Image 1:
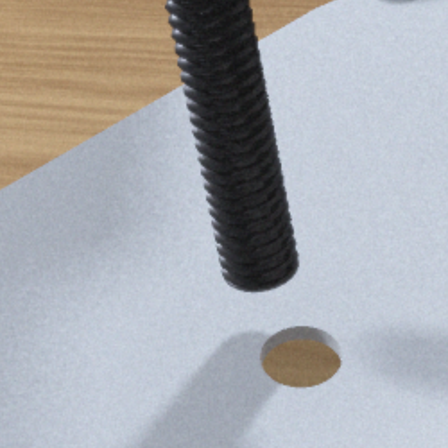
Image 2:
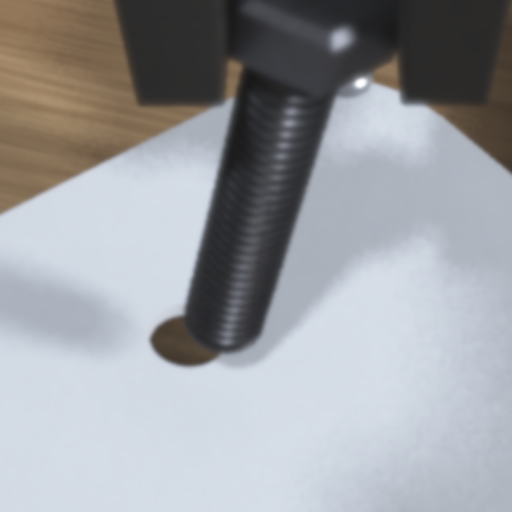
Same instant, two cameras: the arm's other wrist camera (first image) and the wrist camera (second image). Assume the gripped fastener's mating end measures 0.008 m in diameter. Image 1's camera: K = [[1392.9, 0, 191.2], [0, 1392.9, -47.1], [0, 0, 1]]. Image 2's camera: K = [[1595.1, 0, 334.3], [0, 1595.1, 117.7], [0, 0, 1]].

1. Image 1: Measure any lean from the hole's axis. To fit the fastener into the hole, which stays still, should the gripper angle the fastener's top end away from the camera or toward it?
Angle the top end 8 degrees toward the camera.

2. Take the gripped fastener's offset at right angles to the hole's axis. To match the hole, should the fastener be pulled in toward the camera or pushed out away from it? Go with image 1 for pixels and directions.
Pulled in

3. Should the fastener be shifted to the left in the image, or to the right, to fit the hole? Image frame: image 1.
It should be shifted to the right.

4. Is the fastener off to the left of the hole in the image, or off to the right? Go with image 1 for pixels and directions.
It's off to the left.

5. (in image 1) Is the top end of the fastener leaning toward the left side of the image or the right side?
Left side

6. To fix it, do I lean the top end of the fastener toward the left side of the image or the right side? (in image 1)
Right side
